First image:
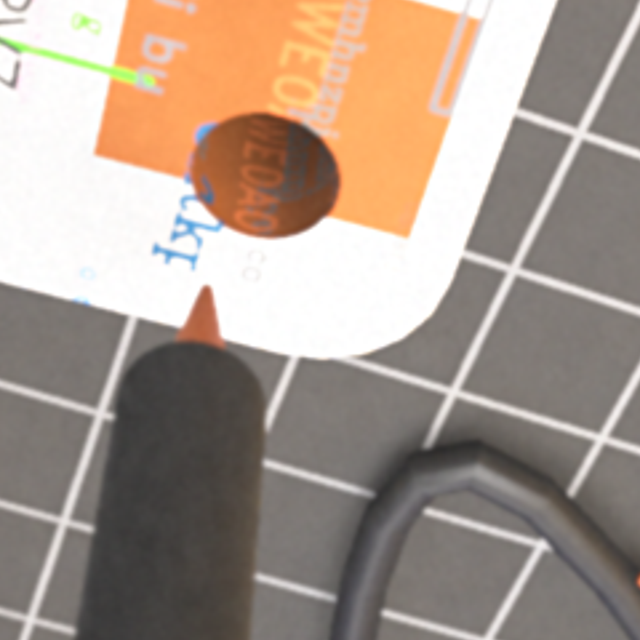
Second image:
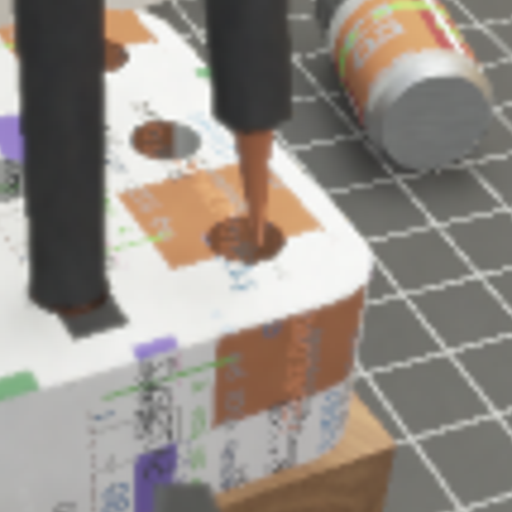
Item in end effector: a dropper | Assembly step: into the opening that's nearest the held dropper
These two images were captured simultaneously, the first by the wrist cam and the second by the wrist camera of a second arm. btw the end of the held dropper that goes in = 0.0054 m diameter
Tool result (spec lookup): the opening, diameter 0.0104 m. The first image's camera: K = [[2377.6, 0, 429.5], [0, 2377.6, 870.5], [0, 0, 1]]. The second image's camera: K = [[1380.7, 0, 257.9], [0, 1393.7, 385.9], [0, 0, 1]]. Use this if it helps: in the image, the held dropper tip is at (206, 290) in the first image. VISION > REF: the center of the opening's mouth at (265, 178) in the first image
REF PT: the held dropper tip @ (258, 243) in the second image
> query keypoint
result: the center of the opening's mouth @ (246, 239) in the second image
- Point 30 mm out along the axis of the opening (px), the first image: (225, 479)
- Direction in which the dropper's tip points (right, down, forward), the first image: [-0.02, -0.64, 0.77]
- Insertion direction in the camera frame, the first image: [0.04, -0.79, 0.62]
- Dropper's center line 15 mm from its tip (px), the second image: (252, 127)
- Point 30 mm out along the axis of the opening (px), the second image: (262, 27)
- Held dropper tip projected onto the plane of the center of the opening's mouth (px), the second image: (255, 274)
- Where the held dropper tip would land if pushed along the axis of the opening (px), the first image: (213, 246)

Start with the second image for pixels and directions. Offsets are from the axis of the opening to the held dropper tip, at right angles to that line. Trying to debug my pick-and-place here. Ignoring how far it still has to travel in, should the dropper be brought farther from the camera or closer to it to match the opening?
Farther

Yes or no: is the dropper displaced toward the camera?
Yes

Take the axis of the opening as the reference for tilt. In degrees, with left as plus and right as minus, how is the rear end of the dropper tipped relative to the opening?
+6.8°

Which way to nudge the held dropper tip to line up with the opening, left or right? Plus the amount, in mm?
Left, 1.5 mm

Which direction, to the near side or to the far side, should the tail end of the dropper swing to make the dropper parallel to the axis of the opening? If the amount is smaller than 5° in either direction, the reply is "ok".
Near side

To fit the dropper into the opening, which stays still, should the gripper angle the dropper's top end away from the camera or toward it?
Angle the top end 10.6 degrees toward the camera.

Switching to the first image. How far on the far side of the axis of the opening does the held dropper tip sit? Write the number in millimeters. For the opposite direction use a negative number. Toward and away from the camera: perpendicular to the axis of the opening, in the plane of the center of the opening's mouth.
6.4

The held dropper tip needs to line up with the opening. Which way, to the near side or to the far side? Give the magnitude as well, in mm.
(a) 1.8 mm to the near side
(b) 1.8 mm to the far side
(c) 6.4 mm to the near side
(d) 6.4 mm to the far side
c
